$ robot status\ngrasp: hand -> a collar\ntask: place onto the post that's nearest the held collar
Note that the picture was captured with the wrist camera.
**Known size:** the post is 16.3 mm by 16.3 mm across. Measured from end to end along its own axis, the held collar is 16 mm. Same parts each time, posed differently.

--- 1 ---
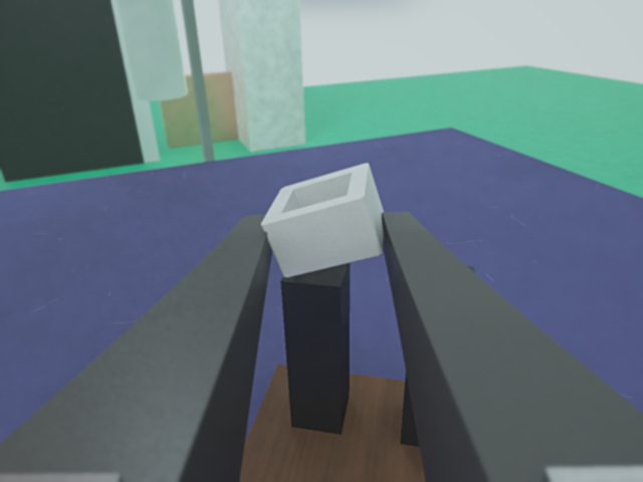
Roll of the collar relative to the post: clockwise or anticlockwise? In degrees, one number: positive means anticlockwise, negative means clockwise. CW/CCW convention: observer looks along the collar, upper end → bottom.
5
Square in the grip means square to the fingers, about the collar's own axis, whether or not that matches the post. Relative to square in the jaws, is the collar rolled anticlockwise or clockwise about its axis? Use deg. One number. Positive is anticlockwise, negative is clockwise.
-8
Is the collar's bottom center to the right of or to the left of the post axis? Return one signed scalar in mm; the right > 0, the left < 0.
6
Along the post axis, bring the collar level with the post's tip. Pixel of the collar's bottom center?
[337, 265]

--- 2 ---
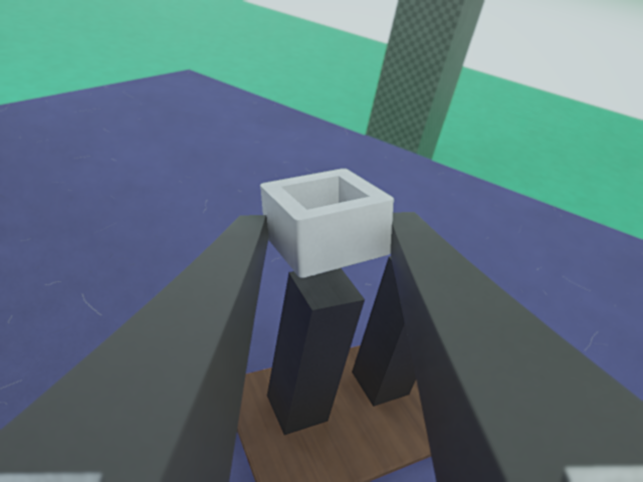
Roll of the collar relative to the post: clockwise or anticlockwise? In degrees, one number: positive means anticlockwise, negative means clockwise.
-1
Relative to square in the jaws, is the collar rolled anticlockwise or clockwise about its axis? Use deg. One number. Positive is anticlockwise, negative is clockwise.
26
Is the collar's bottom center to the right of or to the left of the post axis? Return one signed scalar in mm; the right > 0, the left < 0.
-3
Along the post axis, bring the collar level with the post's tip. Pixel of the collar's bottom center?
[318, 275]

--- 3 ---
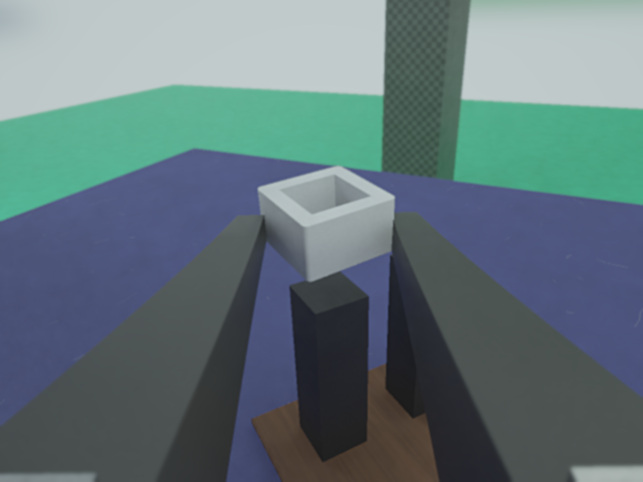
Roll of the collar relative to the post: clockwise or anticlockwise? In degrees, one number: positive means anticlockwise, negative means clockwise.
3
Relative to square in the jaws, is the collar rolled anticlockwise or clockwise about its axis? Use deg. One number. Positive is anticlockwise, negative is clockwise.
31
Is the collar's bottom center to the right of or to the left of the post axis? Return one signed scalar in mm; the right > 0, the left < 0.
0
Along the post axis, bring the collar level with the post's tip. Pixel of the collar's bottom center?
[327, 281]

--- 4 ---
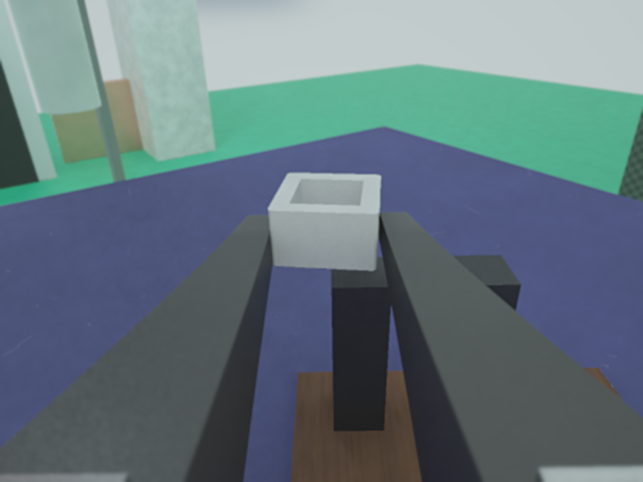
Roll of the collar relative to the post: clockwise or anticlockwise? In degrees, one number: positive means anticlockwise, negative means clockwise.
-7
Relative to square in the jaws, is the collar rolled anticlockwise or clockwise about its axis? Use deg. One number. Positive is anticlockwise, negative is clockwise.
-7
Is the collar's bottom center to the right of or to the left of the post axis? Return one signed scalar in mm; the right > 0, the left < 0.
-8
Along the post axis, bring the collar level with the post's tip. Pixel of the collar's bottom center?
[329, 273]

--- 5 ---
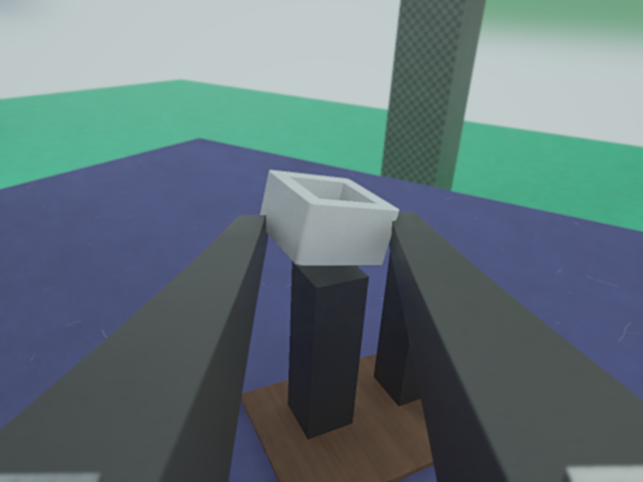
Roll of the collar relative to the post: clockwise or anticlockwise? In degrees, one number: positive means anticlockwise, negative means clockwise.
1
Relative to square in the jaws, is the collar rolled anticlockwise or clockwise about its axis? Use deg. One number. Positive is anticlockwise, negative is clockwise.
29
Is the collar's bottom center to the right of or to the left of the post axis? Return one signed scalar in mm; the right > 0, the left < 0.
-3
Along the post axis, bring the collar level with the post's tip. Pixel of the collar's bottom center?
[317, 271]

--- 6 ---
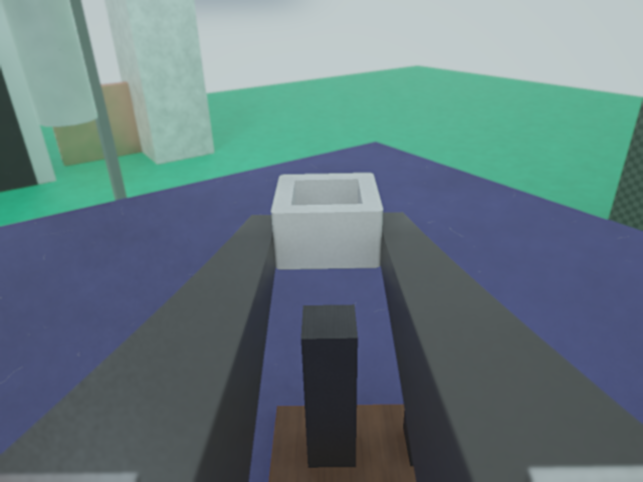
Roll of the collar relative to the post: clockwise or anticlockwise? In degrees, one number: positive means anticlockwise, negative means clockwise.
0
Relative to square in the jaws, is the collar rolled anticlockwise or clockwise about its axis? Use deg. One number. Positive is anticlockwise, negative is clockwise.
0
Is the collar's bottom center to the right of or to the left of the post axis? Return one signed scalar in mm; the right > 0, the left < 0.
0
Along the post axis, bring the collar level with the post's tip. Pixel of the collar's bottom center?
[329, 320]
